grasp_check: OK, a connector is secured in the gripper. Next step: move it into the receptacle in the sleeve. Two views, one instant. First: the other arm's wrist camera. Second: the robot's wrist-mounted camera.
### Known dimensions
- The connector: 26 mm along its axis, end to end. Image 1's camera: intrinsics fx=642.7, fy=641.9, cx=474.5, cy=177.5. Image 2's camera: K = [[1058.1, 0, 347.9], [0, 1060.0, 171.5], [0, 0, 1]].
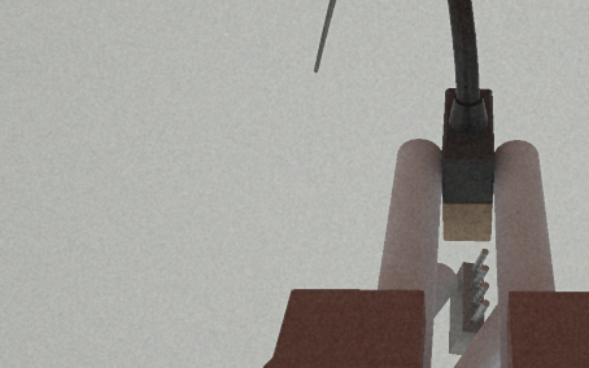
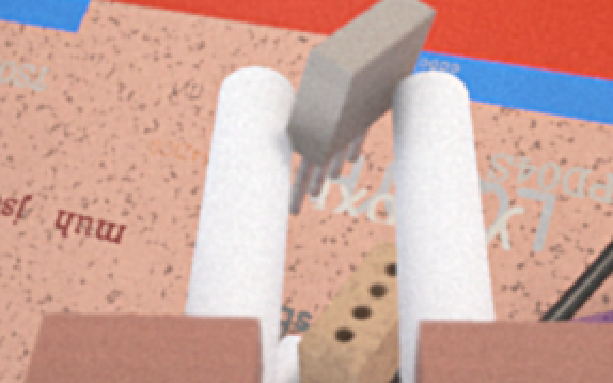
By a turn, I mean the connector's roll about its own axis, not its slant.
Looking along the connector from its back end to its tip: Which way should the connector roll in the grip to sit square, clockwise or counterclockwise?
Counterclockwise

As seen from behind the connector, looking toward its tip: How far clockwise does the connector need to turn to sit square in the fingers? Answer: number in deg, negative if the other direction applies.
-31
